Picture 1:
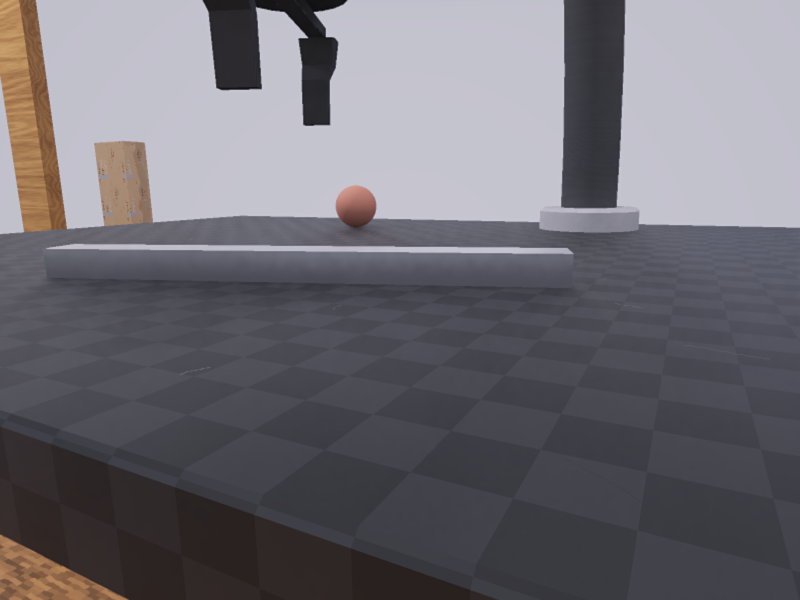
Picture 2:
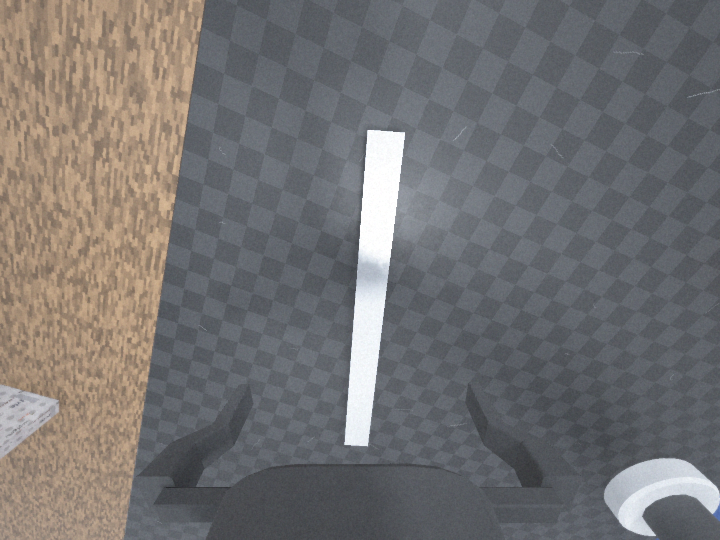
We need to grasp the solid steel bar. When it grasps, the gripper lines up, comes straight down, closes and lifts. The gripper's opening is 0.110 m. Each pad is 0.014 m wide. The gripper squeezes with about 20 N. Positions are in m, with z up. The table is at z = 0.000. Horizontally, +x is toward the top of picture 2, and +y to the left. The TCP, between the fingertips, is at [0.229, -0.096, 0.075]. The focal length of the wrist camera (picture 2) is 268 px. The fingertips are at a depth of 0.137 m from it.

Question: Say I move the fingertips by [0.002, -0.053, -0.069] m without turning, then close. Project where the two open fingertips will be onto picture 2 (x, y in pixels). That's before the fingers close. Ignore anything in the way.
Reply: [357, 319] and [505, 317]

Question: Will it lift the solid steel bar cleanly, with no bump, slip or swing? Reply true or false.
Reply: false

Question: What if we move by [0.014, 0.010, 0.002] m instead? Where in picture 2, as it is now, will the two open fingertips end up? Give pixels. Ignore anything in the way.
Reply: [224, 374] and [450, 373]

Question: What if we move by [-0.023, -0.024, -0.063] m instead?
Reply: [319, 352] and [464, 350]

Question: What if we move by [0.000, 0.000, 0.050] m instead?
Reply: [194, 510] and [520, 510]

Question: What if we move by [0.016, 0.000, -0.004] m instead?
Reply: [250, 363] and [468, 361]

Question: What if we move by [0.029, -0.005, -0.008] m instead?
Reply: [259, 337] and [479, 334]

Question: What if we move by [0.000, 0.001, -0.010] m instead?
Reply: [256, 379] and [457, 378]

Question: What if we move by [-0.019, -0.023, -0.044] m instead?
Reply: [313, 365] and [472, 363]

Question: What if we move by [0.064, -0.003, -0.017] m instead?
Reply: [251, 267] and [478, 263]
